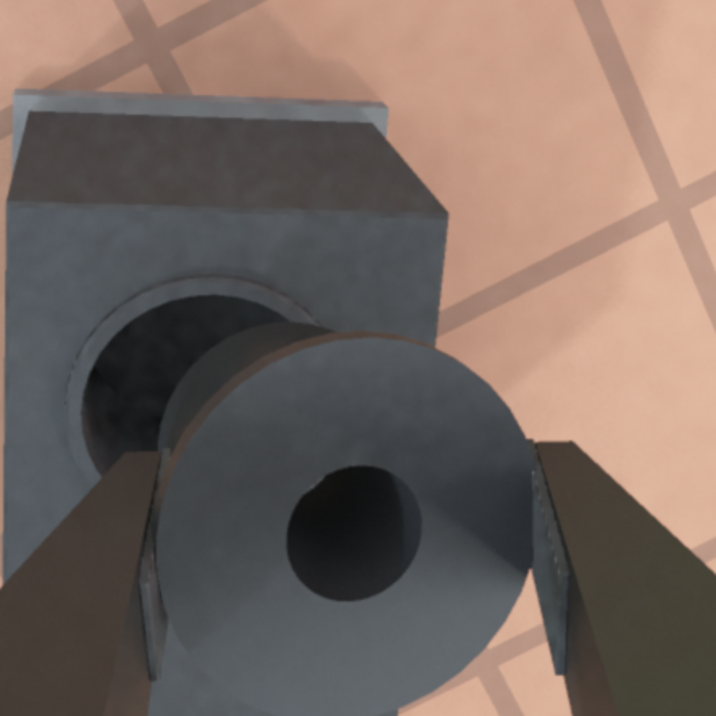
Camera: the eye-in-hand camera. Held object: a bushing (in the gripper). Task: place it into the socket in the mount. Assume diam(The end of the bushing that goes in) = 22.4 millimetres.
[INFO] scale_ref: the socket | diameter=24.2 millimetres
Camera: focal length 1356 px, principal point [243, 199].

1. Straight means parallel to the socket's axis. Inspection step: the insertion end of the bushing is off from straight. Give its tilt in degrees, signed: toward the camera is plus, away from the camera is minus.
-5°
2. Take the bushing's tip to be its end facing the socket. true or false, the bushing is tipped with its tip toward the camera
false
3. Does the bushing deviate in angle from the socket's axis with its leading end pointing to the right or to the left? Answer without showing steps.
Left
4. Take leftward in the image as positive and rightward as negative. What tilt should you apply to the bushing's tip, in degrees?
-10°
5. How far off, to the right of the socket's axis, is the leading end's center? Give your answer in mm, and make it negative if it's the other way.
6.0
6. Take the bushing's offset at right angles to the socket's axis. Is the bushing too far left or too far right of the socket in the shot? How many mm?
Right, 6.0 mm
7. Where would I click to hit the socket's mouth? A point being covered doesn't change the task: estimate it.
[207, 413]
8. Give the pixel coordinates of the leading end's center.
[280, 443]
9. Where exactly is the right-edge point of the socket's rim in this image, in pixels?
[330, 385]
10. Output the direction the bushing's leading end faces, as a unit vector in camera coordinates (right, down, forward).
[-0.24, -0.15, 0.96]
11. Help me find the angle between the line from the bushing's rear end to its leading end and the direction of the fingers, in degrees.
22
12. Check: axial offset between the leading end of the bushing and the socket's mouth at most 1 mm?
No
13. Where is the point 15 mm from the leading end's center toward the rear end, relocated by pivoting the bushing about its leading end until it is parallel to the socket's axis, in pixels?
[304, 528]
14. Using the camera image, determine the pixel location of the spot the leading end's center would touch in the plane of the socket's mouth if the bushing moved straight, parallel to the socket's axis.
[268, 400]
